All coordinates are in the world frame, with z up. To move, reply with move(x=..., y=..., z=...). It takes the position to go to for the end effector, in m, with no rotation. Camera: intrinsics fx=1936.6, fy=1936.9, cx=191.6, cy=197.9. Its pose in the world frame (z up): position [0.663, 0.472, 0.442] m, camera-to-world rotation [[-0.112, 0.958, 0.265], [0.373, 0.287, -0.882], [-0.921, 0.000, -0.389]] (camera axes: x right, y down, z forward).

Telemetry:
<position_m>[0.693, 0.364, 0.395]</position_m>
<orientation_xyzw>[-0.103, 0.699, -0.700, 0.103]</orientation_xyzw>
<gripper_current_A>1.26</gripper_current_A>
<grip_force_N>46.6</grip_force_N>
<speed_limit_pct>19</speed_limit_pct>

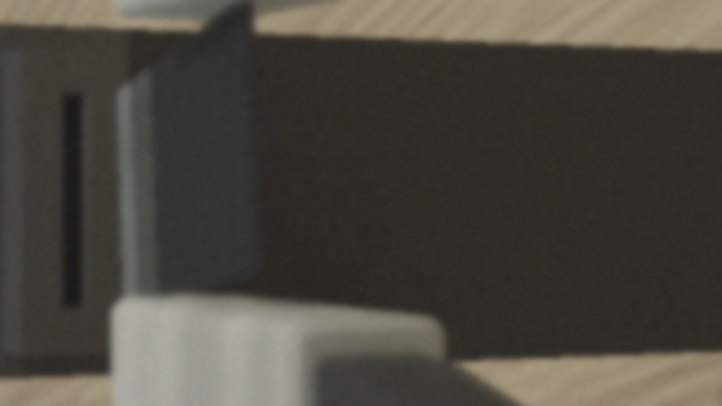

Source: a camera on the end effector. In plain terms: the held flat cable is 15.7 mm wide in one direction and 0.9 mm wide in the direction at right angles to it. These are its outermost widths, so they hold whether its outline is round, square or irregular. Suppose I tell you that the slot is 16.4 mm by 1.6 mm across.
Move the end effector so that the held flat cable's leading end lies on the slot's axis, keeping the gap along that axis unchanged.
move(x=0.693, y=0.364, z=0.395)
